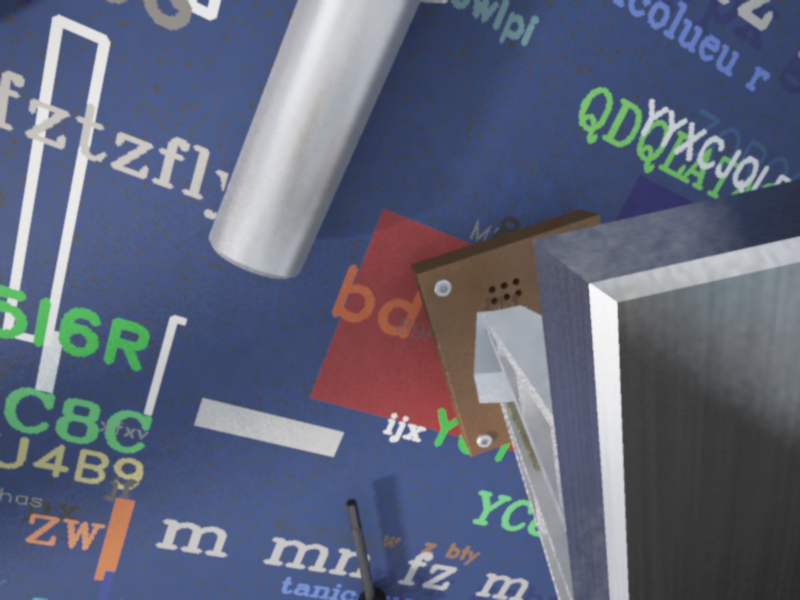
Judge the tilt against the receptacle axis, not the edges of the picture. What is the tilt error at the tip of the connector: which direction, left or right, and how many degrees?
Right, 18°
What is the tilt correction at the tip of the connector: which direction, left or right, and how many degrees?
Left, 18°
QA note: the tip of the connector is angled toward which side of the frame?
Right
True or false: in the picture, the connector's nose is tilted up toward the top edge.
True
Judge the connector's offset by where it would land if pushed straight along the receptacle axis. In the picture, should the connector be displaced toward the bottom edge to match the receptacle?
No
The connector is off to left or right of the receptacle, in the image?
Left
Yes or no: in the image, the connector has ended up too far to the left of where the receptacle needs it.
Yes
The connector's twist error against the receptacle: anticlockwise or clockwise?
The twist error is clockwise.
